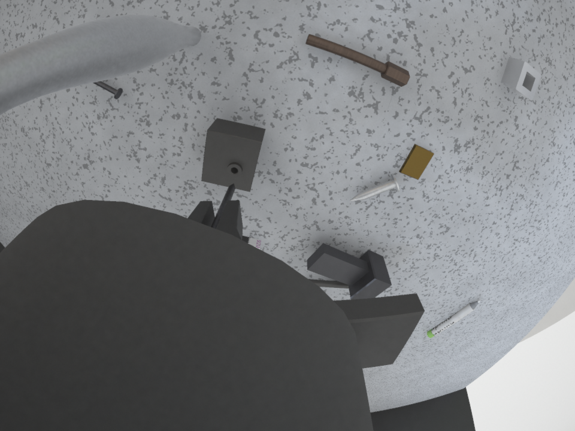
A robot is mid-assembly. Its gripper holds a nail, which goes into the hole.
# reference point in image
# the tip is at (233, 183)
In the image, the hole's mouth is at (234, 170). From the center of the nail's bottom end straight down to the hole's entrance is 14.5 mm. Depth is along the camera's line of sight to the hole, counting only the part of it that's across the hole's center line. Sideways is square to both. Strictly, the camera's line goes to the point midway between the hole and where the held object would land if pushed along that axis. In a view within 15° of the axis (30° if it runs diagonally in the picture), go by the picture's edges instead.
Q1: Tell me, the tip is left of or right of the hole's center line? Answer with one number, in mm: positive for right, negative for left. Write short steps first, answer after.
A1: Tip at (233, 183), hole at (234, 170)
Gap along the axis ≈ 14.5 mm
Pushed straight in, it lands at (238, 169)
Its miss has a component of 3.7 px right
Scale that way ≈ 1.82 px/mm
Offset = 3.7 / 1.82 = 2.0 mm
So: +2.0

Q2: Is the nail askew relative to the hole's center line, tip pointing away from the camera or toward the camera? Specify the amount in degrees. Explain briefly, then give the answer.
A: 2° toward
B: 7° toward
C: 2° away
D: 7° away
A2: If it were straight, the nail would be seen about 34° from end-on
It's seen about 27° from end-on
Its tail end leans 34 - 27 = 7° toward the camera, so its tip points away from the camera
So: D

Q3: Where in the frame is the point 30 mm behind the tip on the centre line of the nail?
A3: (220, 215)

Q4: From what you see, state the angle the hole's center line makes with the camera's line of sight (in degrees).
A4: 32°

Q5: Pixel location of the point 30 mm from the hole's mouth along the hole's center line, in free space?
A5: (222, 203)

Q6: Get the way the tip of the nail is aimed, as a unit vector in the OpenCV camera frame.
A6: [0.00, -0.52, 0.85]

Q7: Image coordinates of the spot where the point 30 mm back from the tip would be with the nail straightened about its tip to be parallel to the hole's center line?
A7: (220, 223)
